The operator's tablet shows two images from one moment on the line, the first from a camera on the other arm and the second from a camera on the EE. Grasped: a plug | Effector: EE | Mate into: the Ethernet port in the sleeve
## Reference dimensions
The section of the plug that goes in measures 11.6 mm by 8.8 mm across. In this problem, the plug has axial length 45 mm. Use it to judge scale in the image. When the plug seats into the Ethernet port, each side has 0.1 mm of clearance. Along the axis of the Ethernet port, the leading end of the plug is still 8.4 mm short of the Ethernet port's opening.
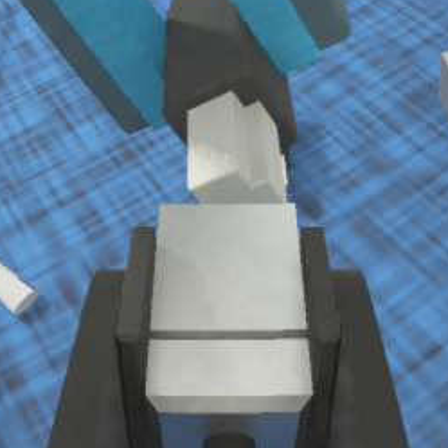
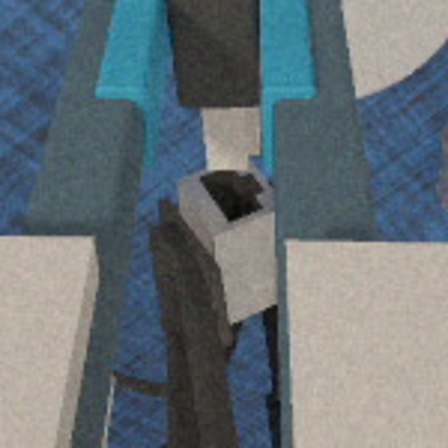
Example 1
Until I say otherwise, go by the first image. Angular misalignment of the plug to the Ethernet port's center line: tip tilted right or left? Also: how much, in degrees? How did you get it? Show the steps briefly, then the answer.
Tip at (237, 209)
30 mm back along its center line: (226, 63)
If it were straight, that would be at (233, 63)
The difference has a component of 7.1 px left
At about 6.68 px/mm, that's 7.1 / 6.68 = 1.1 mm
Its rear end leans asin(1.1 / 30) = 2° that way, so its tip points right
=> Right, 2 deg

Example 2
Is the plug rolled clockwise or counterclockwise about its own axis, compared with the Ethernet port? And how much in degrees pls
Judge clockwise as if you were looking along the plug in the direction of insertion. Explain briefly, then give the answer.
Across its tip, its midline runs from (205, 222) to (269, 195)
Matched to the Ethernet port, that would run from (200, 210) to (273, 208)
So it's rolled about 29° clockwise
=> Clockwise, 29 deg

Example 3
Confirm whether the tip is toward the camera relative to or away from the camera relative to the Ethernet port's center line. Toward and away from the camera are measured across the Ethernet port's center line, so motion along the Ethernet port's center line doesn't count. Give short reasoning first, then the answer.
The first image: tip at (237, 209), Ethernet port at (227, 249)
The second image: tip at (228, 146), Ethernet port at (230, 192)
Let g be the gap along the axis, d the offset away from the first image's camera, and s the offset to the right in the first image
s ≈ 1.2 mm
In the first image it looks 4.9 mm out along the axis: 0.76 g - 0.65 d + 0.01 s = 4.9
In the second image it looks 7.7 mm out along the axis: 0.7 g + 0.65 d + 0.3 s = 7.7
Solving: g = 8.4 mm, d = 2.3 mm
=> Away

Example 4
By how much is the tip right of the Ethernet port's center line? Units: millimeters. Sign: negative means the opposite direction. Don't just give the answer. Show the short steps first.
Tip at (237, 209), Ethernet port at (227, 249)
Gap along the axis ≈ 8.4 mm
Pushed straight in, it lands at (238, 263)
Its miss has a component of 10.6 px right
Scale that way ≈ 9.03 px/mm
Offset = 10.6 / 9.03 = 1.2 mm
=> 1.2

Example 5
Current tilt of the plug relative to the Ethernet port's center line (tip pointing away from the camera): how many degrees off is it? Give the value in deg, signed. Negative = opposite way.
0
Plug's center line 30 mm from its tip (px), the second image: (214, 6)
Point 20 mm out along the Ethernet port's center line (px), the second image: (225, 104)
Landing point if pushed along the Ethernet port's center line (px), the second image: (230, 181)
